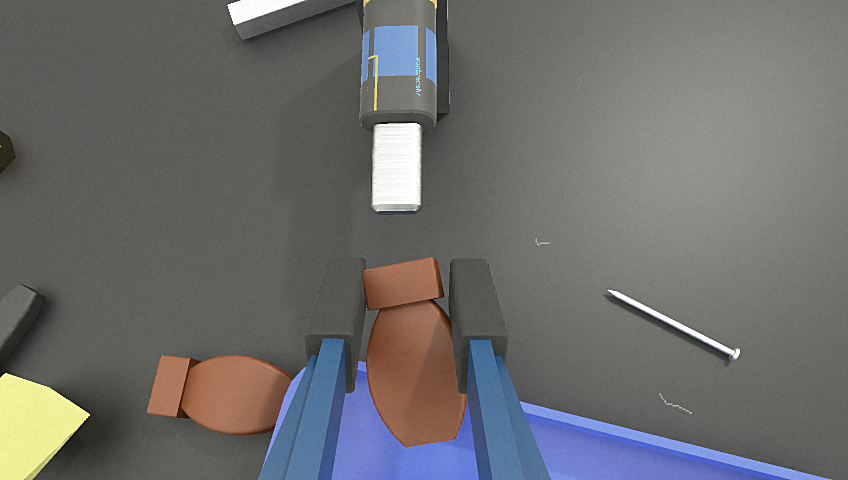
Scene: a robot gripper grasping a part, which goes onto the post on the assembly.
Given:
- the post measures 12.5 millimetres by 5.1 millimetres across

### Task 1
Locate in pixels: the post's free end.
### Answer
(396, 212)

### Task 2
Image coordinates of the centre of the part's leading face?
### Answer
(400, 264)

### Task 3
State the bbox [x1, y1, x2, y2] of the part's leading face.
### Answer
[360, 256, 437, 272]

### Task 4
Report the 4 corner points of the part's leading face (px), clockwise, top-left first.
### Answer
(360, 270), (433, 256), (437, 259), (369, 272)

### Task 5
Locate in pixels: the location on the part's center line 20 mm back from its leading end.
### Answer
(414, 346)

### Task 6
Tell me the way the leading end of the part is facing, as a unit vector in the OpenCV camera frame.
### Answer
[-0.18, -0.98, 0.12]

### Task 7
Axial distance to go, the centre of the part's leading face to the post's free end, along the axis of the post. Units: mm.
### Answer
10.7 mm

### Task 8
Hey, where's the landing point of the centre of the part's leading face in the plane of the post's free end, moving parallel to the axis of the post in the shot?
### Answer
(400, 223)

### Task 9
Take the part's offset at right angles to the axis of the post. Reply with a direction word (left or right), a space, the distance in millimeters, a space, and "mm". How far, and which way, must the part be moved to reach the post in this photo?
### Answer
left 1.2 mm

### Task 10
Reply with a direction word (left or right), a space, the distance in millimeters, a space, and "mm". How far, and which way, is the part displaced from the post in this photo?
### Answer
right 1.2 mm

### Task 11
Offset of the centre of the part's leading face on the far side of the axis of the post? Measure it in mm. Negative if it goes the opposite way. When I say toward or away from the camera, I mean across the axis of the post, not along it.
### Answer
+7.6

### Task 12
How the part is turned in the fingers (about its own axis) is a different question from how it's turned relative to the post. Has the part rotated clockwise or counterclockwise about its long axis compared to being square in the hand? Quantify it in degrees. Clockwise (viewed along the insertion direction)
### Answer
counterclockwise, 9°

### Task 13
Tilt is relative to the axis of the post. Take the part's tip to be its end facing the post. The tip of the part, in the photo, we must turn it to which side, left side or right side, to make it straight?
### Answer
right

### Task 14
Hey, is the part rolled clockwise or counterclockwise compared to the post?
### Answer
counterclockwise

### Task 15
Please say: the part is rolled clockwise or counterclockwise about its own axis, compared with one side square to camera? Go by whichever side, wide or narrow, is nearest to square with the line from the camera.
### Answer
counterclockwise

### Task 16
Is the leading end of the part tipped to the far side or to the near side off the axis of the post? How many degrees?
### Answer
near side, 11°
